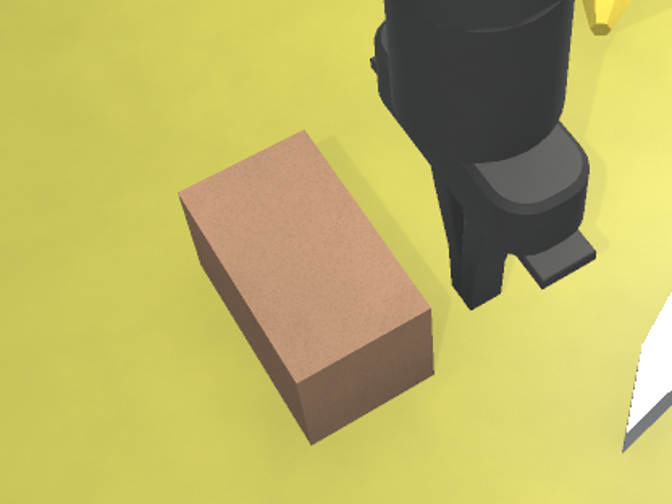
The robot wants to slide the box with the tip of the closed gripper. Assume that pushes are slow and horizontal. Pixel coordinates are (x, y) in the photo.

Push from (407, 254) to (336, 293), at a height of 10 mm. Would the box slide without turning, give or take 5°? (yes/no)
yes
